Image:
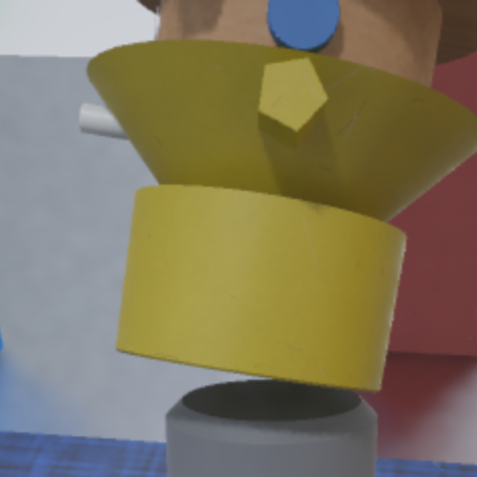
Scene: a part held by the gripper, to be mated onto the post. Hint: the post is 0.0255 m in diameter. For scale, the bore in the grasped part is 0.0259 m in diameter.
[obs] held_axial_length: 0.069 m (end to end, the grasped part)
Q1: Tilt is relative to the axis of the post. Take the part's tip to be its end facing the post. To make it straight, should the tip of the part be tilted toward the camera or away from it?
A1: The tip should be tilted 10° away from the camera.
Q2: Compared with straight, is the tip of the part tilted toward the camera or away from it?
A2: The tip is tilted 10° toward the camera.
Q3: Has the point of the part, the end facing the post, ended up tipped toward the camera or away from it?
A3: Toward the camera
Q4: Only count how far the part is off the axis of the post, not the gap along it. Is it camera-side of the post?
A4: Yes.
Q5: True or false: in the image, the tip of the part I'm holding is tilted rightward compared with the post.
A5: False
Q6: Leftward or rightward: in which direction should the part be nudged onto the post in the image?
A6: Rightward
